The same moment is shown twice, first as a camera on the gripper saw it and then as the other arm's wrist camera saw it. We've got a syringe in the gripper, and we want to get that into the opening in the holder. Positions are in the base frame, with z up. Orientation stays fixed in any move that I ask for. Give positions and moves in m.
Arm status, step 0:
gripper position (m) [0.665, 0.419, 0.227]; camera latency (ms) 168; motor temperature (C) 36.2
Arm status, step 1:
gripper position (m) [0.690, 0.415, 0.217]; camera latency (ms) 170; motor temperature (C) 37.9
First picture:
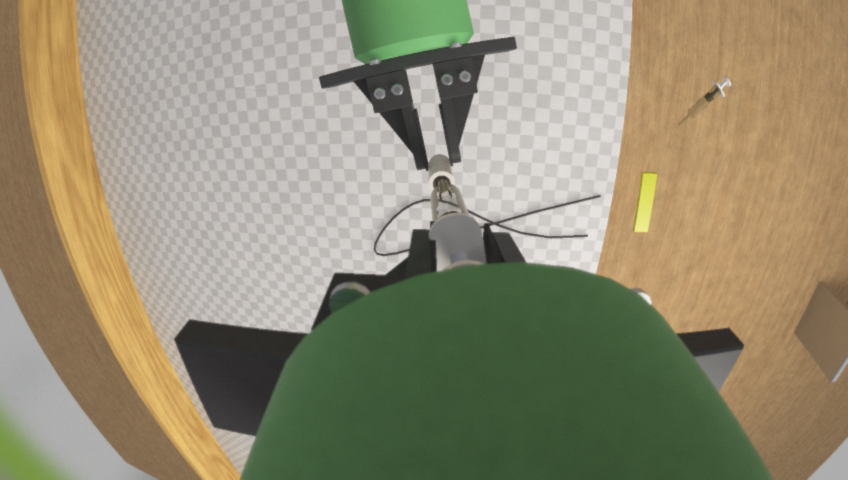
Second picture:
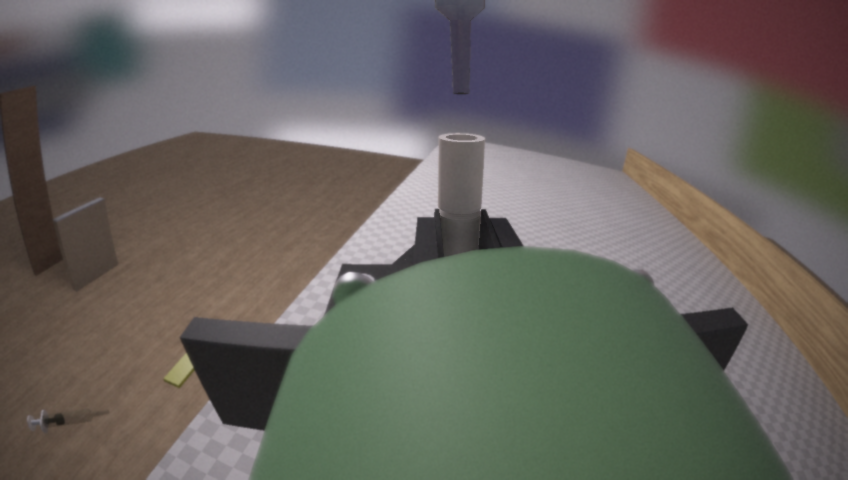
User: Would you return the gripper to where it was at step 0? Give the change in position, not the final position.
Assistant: [-0.025, 0.004, 0.010]
